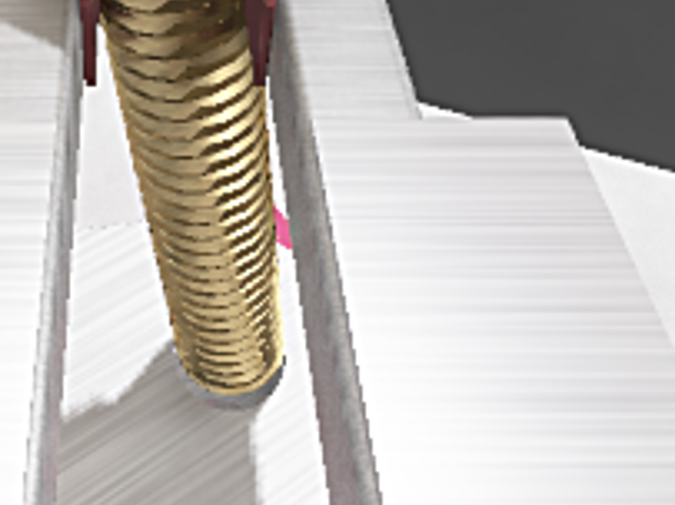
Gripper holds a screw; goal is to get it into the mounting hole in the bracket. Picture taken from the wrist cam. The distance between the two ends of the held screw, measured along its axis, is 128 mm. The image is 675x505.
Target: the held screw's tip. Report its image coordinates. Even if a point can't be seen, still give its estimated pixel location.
[230, 342]

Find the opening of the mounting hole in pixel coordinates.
[228, 352]

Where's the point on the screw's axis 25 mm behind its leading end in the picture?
[218, 266]

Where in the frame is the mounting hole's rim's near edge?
[221, 409]

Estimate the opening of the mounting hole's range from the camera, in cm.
18.1 cm

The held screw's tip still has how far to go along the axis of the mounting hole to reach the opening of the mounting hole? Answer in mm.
4 mm

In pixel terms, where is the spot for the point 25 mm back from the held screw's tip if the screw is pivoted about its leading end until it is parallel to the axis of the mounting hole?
[239, 266]

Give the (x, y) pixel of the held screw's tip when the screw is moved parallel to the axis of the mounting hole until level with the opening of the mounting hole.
[228, 352]

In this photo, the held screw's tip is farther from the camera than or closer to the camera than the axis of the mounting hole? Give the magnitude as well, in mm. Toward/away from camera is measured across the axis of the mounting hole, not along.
0 mm

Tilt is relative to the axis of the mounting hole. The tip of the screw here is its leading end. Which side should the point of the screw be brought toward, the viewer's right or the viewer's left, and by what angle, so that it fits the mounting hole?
The viewer's left, 8°

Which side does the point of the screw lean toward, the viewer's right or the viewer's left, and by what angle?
The viewer's right, 8°

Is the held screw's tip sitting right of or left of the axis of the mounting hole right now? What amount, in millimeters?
0 mm
